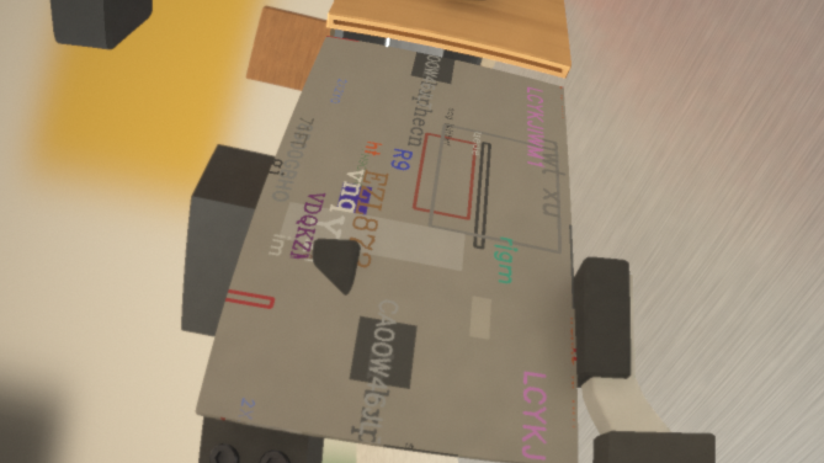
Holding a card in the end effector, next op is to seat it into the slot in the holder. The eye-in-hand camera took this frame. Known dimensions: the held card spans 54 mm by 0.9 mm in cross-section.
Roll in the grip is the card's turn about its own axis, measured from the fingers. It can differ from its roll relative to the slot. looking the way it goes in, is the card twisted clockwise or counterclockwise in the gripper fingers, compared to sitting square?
clockwise

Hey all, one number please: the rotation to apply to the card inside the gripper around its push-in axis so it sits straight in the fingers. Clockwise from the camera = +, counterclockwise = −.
-11°
